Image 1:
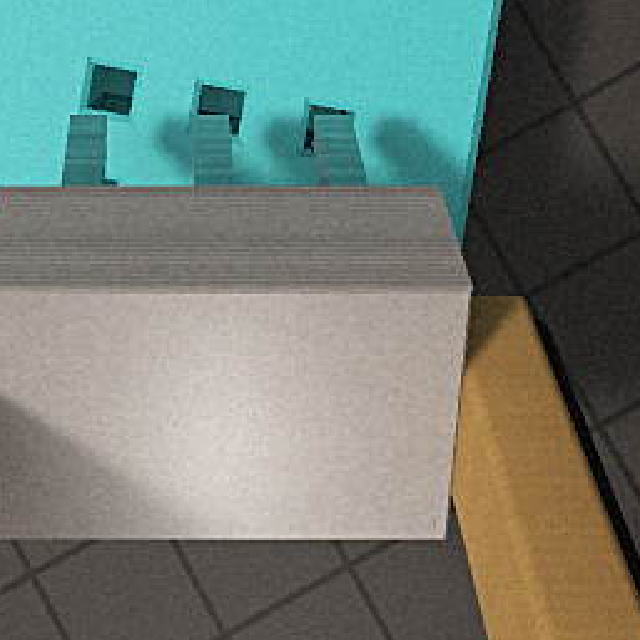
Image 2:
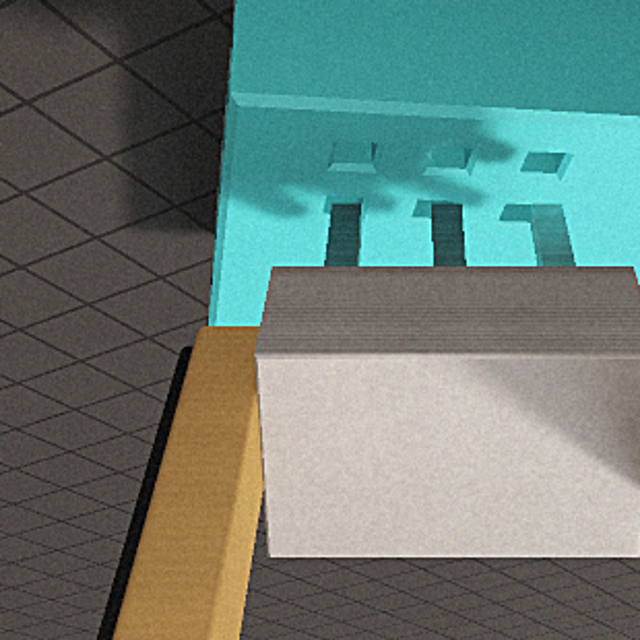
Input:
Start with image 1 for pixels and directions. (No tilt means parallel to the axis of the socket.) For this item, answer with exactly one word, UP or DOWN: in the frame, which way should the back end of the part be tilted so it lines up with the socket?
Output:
UP
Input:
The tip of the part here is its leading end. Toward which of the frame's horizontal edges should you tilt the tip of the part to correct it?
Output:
Toward the bottom edge
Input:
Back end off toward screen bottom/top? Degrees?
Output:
Toward screen bottom, 25°
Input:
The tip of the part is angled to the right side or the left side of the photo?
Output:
It is angled to the left side.
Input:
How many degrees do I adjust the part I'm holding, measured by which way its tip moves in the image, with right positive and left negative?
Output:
3°
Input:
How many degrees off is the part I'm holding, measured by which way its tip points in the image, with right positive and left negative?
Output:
-3°
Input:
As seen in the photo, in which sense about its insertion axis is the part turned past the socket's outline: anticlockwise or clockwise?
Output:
anticlockwise
